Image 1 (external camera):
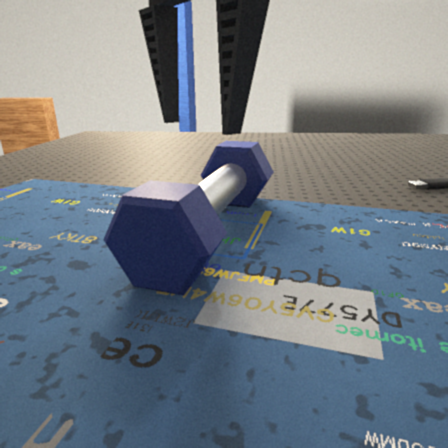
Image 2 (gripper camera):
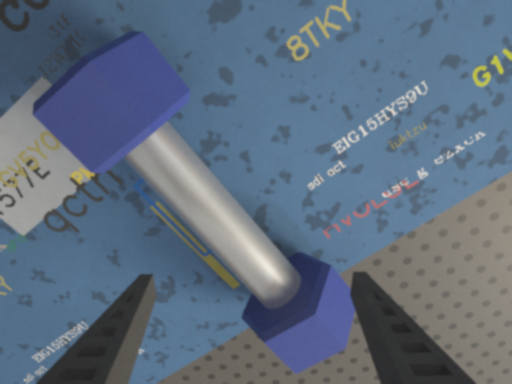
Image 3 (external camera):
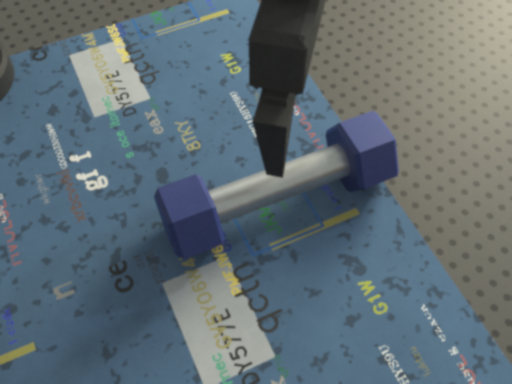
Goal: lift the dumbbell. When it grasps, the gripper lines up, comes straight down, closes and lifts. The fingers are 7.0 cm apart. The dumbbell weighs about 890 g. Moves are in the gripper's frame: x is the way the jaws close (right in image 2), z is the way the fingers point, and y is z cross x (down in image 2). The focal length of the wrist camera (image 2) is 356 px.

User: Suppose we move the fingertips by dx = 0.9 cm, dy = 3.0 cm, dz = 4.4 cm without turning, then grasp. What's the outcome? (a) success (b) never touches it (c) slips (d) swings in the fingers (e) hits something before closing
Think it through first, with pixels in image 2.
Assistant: Open fingertips: (201, 276) and (340, 275)
Their height above the table: 2.5 cm
Way in: a finger hits the dumbbell at (341, 287).
Answer: e
